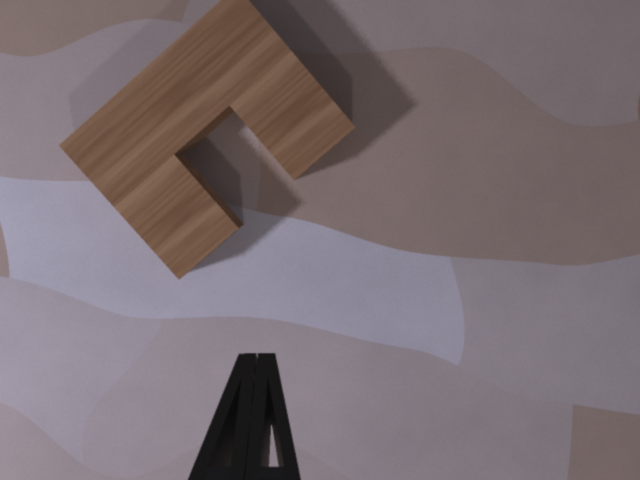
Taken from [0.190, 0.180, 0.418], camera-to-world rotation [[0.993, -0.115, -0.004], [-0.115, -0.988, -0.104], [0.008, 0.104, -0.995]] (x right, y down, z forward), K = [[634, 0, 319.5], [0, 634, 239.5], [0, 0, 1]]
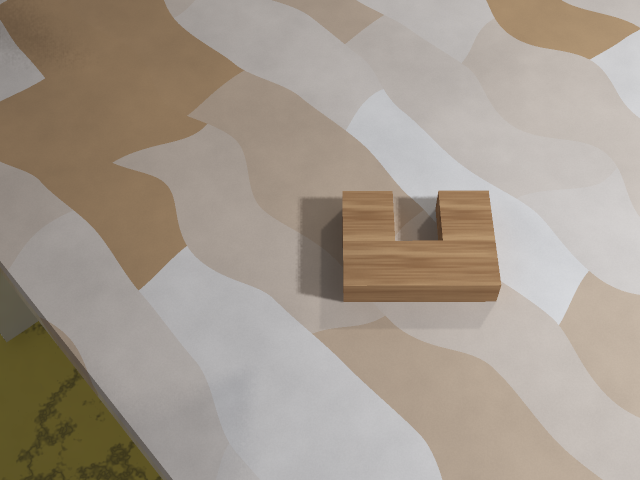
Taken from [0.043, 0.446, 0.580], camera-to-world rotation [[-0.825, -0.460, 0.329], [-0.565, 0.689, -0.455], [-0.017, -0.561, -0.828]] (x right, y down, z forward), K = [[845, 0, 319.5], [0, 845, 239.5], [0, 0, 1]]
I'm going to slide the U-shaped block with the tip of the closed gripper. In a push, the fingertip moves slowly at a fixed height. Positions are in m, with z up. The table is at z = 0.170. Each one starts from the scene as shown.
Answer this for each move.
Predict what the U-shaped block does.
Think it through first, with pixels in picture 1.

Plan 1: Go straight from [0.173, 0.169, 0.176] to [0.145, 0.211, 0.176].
Center of mass: [205, 131]
Path: [273, 208] to [185, 107]
The line of the push goes through the center of mass.
That leaves almost no lever to turn it.
Answer: It slides along with almost no turn.

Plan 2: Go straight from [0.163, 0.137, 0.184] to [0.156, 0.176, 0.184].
Center of mass: [205, 131]
Path: [255, 298] to [224, 196]
The line of the push goes through the center of mass.
That leaves almost no lever to turn it.
Answer: It slides along with almost no turn.
